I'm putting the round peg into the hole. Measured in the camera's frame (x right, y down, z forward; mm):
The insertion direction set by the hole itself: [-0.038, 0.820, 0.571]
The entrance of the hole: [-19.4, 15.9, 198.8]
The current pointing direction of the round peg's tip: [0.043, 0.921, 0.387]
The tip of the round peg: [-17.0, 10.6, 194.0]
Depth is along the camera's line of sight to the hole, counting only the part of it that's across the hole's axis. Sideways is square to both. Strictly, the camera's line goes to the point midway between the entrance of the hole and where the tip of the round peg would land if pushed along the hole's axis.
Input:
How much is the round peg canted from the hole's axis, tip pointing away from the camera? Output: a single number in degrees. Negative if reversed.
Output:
-12
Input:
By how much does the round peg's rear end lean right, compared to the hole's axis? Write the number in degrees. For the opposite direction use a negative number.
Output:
-4
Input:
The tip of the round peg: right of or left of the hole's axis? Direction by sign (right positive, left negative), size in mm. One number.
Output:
2
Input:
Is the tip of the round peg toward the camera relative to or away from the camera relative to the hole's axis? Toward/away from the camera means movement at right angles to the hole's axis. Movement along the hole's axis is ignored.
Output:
Toward
